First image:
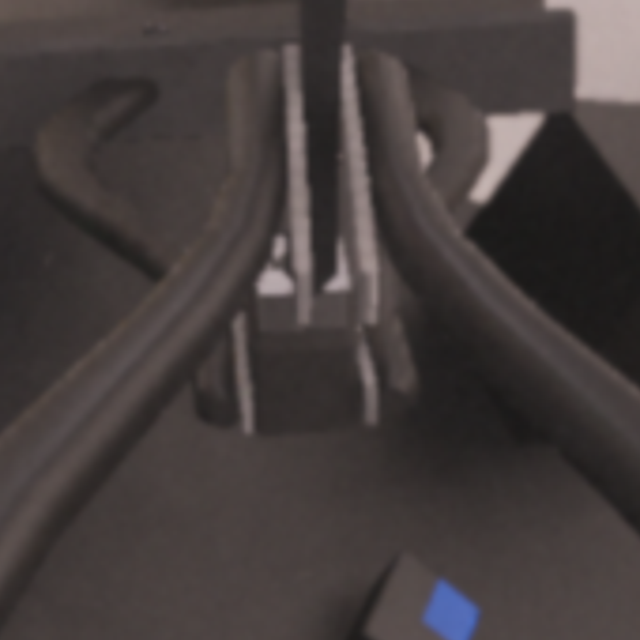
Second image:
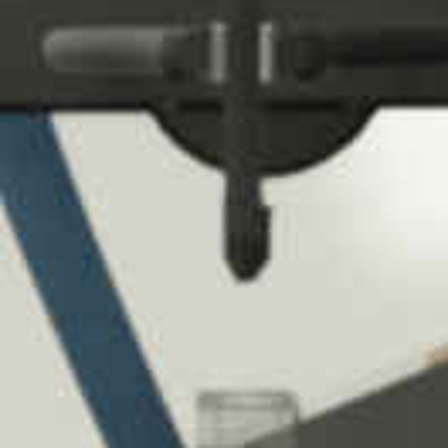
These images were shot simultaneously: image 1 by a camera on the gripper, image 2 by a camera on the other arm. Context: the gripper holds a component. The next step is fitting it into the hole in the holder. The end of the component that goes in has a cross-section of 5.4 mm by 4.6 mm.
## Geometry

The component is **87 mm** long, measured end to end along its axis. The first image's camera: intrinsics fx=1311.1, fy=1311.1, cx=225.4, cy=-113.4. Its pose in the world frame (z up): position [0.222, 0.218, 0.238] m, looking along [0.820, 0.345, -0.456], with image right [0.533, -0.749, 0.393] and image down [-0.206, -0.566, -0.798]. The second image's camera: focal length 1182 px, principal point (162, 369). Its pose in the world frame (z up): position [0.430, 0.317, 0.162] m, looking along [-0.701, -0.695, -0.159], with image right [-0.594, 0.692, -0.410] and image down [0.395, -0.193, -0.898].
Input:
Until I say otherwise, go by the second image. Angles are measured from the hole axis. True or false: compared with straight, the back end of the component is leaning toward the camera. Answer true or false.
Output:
true

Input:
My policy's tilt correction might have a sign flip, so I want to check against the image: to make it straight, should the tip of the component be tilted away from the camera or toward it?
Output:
The tip should be tilted toward the camera.

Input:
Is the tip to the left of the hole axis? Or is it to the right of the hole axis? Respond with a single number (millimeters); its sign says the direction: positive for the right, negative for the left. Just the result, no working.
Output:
-0.6

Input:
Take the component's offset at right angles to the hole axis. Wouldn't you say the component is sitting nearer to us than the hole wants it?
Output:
No

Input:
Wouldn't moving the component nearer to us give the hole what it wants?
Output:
Yes

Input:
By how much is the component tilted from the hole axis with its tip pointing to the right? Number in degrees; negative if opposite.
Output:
1
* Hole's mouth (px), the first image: (300, 262)
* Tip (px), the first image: (313, 290)
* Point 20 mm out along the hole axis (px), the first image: (300, 128)
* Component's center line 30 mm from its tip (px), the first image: (320, 45)
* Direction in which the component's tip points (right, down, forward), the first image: [0.01, 0.90, 0.44]
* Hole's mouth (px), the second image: (246, 399)
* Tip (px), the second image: (243, 281)
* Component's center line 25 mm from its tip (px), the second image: (244, 43)
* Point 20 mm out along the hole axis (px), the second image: (251, 197)
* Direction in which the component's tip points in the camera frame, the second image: [0.02, 0.96, 0.27]
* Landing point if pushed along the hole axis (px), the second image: (241, 370)
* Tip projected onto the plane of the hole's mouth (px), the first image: (313, 356)
